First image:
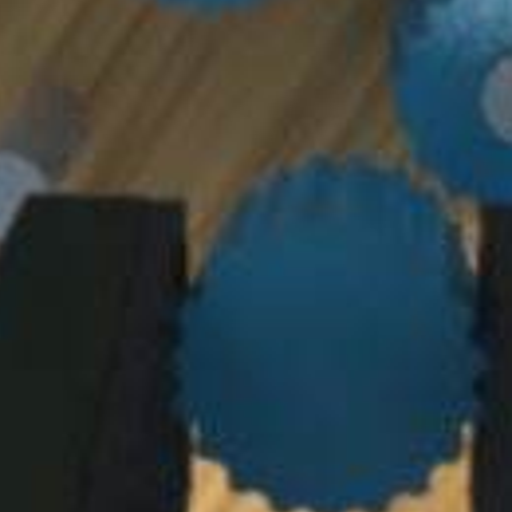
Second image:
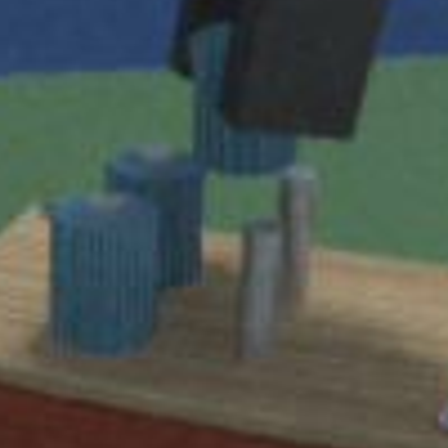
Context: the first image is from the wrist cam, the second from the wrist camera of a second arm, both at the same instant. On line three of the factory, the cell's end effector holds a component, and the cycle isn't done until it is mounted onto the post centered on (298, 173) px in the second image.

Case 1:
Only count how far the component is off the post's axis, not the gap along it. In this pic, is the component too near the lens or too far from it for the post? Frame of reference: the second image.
Too near
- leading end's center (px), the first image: (341, 282)
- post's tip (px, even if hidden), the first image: (312, 397)
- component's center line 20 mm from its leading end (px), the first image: (326, 366)
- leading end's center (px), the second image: (244, 156)
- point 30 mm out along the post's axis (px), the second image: (311, 2)
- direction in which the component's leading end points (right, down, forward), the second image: [0.00, 0.96, 0.27]
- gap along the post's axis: 2.9 mm
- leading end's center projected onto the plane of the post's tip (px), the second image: (243, 173)
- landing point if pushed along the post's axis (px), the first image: (341, 269)
